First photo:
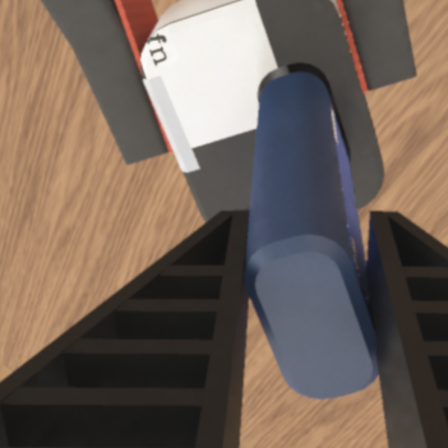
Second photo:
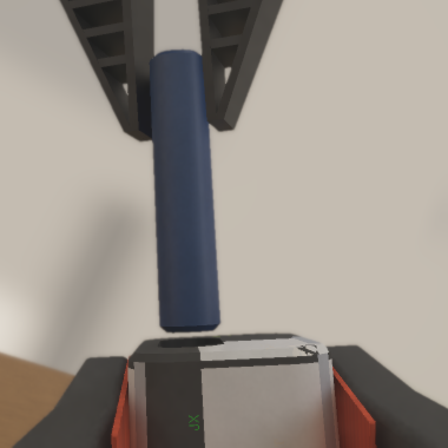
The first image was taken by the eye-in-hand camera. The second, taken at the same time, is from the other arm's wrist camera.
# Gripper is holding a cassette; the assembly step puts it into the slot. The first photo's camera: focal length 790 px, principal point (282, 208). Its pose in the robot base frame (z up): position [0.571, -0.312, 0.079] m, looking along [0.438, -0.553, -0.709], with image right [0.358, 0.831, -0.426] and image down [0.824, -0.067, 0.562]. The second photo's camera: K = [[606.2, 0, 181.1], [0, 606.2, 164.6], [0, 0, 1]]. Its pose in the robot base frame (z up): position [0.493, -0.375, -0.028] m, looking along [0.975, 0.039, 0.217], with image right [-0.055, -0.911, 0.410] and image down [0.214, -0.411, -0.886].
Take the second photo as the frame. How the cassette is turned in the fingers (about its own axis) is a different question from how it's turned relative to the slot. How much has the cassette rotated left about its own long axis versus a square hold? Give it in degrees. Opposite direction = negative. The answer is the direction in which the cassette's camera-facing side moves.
-18

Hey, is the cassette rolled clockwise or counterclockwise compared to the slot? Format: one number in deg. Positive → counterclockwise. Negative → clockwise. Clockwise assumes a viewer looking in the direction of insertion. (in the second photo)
0

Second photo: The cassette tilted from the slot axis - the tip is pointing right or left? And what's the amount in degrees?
0°
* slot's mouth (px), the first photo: (305, 127)
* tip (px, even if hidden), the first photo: (305, 132)
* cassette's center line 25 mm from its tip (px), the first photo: (308, 196)
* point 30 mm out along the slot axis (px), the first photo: (308, 204)
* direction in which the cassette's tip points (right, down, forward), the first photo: [0.00, -0.47, 0.88]
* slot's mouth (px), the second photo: (190, 342)
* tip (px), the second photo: (189, 329)
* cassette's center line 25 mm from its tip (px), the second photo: (184, 210)
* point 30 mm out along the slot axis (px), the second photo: (183, 198)
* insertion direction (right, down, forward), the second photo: [0.04, 0.98, -0.21]
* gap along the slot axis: 2 mm
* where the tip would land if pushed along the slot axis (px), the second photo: (190, 342)
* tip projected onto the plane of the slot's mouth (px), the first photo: (304, 126)
